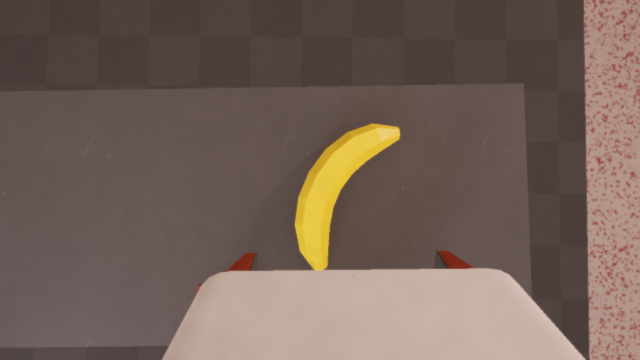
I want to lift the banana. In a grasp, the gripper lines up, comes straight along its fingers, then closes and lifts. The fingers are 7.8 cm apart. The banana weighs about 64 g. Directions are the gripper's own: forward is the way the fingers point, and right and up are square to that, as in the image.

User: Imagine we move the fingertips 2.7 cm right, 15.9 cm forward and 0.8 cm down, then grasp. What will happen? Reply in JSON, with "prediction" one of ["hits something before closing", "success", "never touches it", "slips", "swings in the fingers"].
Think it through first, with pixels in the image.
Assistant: Open fingertips: [319, 176] and [411, 175]
Their height above the table: 0.7 cm
Way in: a finger hits the banana at [318, 191].
Answer: {"prediction": "hits something before closing"}
